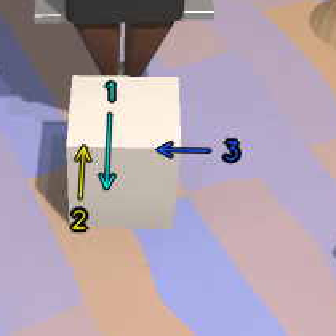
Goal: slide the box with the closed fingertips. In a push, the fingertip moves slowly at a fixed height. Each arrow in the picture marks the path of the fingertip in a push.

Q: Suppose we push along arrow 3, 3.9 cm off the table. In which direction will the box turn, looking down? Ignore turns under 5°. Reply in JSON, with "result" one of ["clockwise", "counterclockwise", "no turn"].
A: {"result": "no turn"}

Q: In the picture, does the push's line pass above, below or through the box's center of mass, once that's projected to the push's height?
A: Through it

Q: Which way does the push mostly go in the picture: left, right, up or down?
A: left
